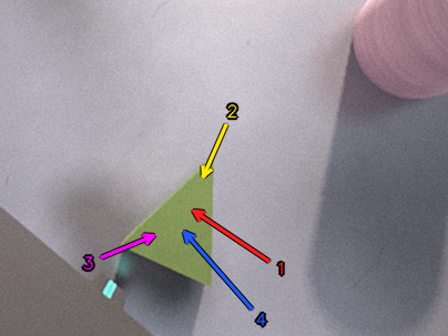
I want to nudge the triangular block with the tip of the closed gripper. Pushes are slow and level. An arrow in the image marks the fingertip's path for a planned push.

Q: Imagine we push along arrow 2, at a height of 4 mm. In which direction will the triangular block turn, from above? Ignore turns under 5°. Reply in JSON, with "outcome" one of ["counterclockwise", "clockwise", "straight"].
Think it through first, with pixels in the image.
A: The push goes from [226, 125] to [203, 176].
In the image, it goes mostly down.
The center of mass is at [181, 225].
The push's line passes through the center of mass.
Pushing down, through the center of mass, slides it with almost no turn.
Answer: {"outcome": "straight"}
